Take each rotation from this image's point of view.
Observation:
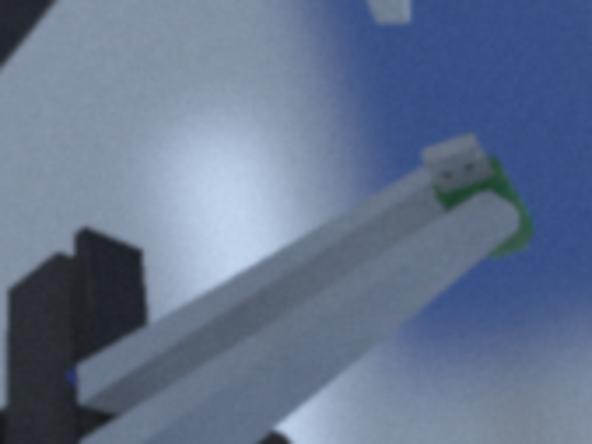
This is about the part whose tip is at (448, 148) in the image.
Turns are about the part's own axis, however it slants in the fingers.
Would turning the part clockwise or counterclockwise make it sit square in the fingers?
counterclockwise
